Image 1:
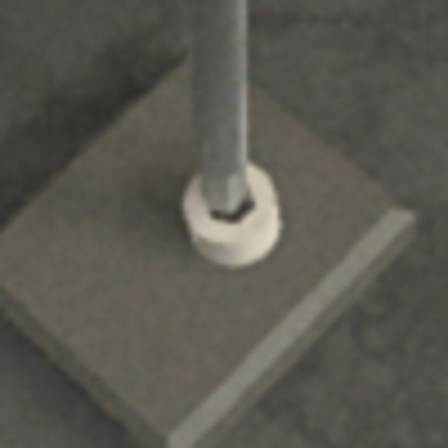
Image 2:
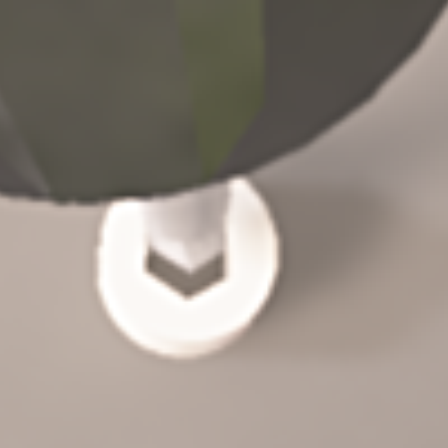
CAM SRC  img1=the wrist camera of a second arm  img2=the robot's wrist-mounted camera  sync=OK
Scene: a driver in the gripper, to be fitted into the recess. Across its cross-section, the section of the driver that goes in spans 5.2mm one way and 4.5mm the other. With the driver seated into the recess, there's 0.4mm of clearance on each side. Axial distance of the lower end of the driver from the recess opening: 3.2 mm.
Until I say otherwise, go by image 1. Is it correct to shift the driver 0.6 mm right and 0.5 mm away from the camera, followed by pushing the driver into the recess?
No. Tilt the driver's top 4° left and 4° away from the camera, pivoting on its bottom. Then make that move, and guide it straight in.
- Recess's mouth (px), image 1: (229, 201)
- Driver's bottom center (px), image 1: (222, 194)
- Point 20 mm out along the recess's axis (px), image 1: (209, 114)
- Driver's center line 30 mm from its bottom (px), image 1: (217, 61)
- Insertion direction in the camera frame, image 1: [0.00, 0.36, 0.93]
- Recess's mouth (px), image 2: (189, 248)
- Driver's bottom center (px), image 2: (190, 224)
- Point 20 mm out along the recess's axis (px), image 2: (212, 176)
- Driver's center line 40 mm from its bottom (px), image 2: (154, 57)
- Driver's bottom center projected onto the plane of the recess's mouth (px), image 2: (187, 235)
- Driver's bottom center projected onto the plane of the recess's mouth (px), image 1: (225, 206)

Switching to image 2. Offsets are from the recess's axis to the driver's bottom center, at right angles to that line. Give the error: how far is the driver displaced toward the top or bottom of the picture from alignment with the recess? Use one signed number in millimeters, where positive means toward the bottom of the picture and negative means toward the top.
-0.8 mm

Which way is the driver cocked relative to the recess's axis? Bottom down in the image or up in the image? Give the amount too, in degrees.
Up, 1°

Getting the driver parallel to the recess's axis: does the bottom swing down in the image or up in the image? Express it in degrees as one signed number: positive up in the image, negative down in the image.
-1
